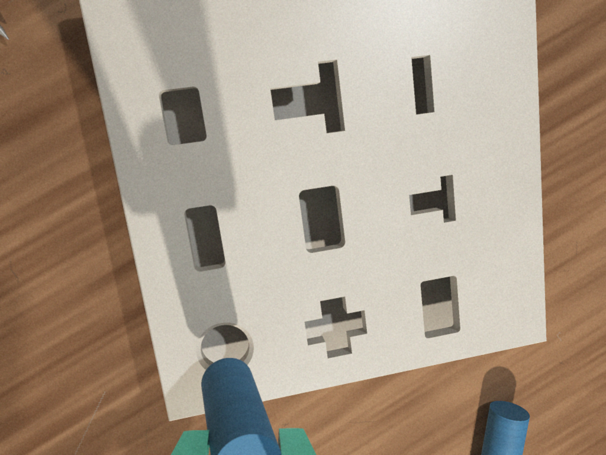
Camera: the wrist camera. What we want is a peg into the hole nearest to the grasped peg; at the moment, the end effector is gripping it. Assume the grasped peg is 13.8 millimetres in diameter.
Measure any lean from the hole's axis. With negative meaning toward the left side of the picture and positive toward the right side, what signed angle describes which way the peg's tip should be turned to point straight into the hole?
+6°
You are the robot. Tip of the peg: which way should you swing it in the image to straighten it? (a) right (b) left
a
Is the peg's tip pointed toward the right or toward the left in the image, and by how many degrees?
Toward the left, 6°
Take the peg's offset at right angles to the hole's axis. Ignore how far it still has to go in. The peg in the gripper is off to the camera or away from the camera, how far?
Away from the camera, 4 mm.
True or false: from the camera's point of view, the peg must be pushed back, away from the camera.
False
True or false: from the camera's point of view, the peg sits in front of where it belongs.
False
